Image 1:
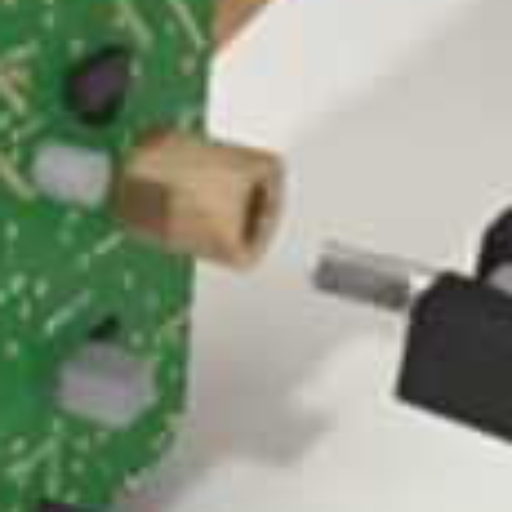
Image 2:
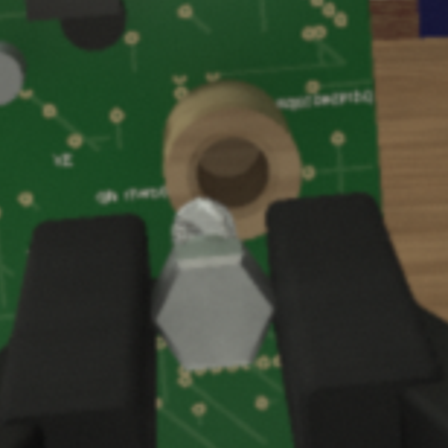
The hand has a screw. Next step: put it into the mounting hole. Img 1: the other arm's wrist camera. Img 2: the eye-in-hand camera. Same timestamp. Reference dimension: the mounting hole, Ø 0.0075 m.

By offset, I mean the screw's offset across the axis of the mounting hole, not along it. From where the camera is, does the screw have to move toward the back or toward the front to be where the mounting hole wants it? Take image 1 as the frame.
back

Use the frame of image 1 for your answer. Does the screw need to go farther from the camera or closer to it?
Farther from the camera, by 2.0 mm.

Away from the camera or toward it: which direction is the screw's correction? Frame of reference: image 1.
Away from the camera.

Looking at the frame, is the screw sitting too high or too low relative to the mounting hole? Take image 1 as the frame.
Too low

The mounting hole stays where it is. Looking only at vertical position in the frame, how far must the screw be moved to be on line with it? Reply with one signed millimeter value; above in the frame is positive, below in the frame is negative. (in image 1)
+3.9 mm

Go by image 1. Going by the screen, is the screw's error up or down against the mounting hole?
The error is down on the screen.
